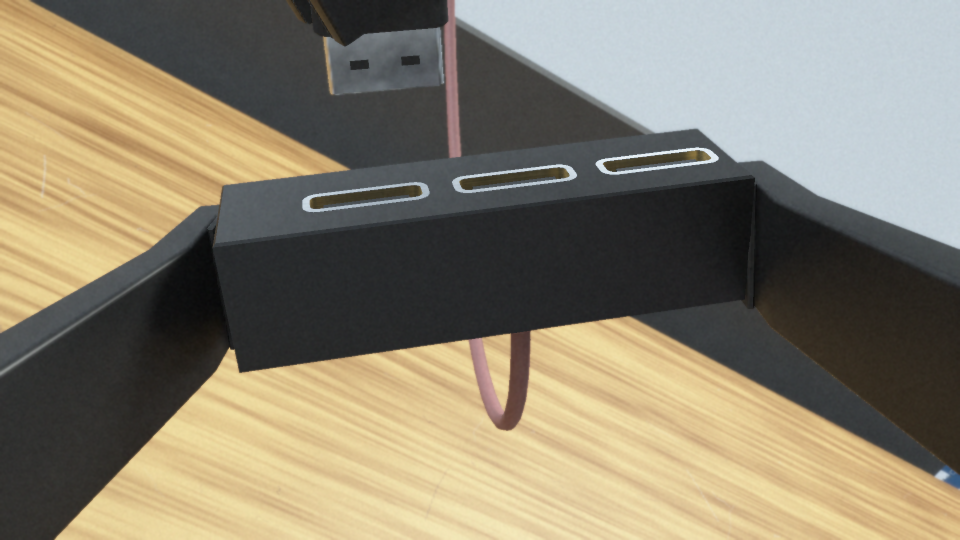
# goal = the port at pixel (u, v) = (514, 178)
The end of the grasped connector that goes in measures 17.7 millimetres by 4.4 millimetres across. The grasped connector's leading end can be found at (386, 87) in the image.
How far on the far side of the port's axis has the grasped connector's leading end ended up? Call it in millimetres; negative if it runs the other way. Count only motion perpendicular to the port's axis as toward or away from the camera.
-2.1
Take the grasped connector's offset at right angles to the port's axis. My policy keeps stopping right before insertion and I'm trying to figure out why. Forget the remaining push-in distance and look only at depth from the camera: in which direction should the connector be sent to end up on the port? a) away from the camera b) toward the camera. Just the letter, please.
a
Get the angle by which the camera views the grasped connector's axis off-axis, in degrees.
75
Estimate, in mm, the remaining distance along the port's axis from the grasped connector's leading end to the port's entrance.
17.9 mm
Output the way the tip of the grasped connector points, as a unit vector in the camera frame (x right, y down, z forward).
[0.05, 0.90, 0.44]
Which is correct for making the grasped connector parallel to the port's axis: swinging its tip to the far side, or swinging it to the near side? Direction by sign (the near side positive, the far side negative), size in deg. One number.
-2
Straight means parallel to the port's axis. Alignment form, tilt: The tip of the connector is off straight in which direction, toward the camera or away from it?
The tip is off straight by 2° toward the camera.
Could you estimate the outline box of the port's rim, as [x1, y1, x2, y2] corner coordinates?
[459, 167, 569, 189]
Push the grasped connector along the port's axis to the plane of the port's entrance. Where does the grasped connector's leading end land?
(398, 192)
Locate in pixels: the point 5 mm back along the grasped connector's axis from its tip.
(383, 55)
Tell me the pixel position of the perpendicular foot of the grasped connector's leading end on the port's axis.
(509, 74)
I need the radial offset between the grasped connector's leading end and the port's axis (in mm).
19.6
